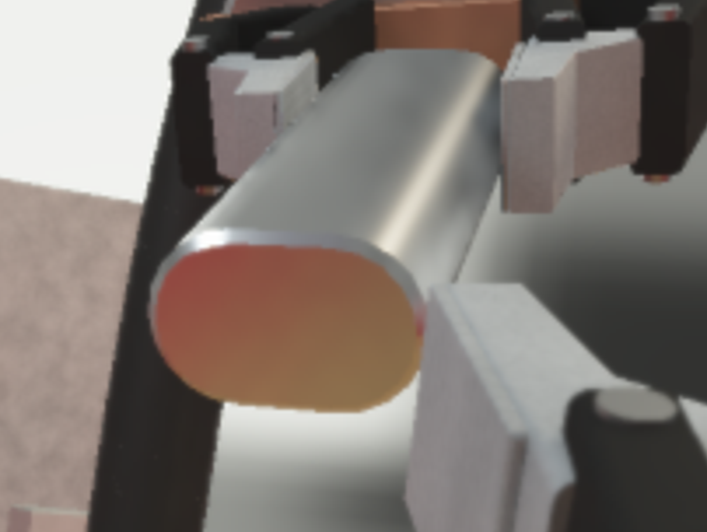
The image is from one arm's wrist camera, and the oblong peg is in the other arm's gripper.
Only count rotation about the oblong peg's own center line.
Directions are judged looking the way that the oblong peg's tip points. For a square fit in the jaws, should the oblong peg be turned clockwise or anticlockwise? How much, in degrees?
3° clockwise
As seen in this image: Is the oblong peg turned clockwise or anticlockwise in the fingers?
clockwise
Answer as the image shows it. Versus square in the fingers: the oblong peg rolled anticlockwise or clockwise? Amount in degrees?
3° clockwise
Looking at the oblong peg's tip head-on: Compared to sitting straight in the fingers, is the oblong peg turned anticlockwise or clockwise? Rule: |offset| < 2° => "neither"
clockwise
